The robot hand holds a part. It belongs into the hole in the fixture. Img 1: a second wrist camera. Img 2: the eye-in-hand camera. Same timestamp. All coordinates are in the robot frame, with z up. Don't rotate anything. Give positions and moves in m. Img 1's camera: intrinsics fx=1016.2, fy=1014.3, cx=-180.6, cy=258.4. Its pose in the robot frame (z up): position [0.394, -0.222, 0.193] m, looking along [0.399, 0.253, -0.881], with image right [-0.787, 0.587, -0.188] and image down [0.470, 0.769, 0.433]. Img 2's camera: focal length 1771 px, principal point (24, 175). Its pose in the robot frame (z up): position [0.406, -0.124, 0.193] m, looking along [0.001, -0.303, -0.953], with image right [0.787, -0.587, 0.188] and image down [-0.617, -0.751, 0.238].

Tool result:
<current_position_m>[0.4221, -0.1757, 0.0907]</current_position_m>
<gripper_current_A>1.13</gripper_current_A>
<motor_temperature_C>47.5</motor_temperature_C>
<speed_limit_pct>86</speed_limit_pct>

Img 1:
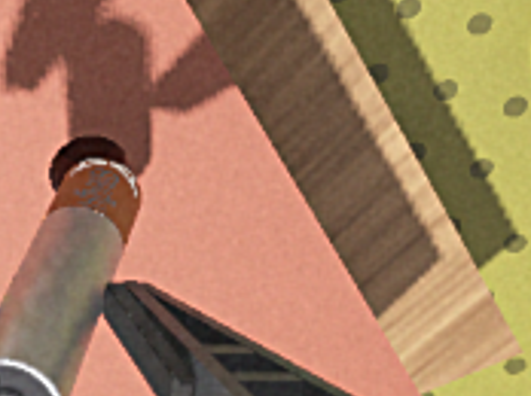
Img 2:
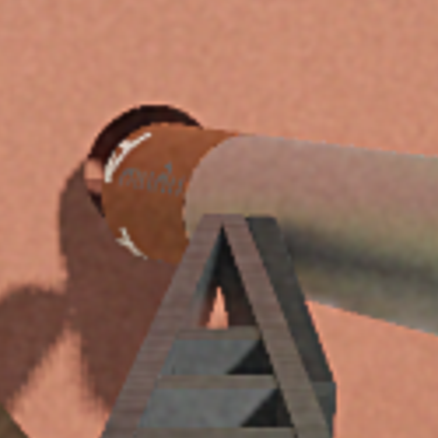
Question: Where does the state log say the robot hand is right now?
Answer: [0.4221, -0.1757, 0.0907]
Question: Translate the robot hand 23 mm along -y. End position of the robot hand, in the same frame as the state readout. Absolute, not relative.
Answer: [0.4221, -0.1987, 0.0907]
